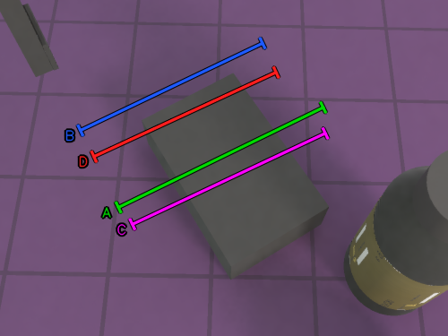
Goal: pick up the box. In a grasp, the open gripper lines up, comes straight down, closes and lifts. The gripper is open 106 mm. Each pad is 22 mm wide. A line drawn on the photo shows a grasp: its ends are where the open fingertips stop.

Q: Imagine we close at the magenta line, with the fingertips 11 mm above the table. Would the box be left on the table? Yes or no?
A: No
